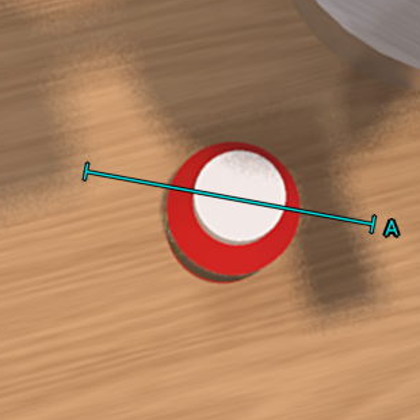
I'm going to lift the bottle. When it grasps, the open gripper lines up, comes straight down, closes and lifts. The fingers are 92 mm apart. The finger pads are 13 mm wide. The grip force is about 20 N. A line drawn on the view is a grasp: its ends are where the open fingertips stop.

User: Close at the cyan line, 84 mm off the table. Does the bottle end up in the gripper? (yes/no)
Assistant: yes
